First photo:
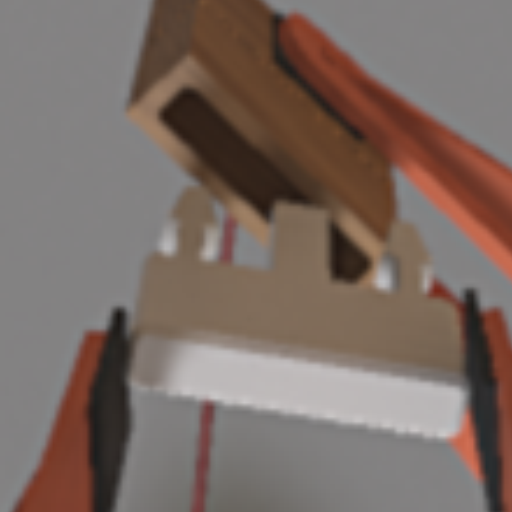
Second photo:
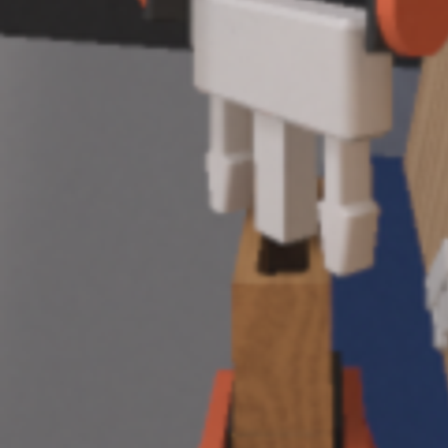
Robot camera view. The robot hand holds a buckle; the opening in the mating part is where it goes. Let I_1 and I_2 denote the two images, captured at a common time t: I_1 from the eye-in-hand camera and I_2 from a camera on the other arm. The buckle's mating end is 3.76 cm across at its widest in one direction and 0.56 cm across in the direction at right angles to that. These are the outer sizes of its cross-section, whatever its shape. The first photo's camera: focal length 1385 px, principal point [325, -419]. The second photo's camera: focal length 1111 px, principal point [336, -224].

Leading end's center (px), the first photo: [297, 221]
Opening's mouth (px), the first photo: [266, 190]
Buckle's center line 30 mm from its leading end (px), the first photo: [297, 367]
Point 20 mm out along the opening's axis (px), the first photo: [262, 278]
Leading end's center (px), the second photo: [286, 234]
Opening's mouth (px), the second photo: [286, 223]
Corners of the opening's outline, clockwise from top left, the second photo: [268, 183], [311, 182], [308, 274], [254, 275]
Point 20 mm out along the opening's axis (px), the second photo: [284, 87]
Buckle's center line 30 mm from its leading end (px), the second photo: [283, 23]
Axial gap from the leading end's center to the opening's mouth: 0.6 mm
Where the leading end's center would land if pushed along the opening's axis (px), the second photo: [286, 239]
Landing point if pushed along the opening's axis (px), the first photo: [297, 219]
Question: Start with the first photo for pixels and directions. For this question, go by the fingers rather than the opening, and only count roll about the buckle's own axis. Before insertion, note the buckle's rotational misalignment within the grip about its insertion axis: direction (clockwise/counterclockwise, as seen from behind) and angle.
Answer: Clockwise, 14°
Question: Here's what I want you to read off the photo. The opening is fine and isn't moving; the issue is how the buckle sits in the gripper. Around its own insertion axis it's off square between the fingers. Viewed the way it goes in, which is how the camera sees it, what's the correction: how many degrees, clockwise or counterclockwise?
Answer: 14 degrees counterclockwise
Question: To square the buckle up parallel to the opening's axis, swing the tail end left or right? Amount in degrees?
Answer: 0°
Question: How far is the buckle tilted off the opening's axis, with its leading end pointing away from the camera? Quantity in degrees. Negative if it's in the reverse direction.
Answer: 0
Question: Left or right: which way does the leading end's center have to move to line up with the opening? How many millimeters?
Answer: Left, 4.6 mm
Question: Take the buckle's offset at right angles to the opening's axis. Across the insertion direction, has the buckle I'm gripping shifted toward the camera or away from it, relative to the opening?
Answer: It has shifted away from the camera.
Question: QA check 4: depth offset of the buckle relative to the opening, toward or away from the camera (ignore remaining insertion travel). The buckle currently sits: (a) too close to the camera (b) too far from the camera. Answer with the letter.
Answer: b
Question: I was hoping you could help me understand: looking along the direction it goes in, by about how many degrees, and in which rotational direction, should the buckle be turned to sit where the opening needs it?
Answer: 36° clockwise
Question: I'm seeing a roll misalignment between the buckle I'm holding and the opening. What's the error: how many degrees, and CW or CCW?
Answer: 36° CCW
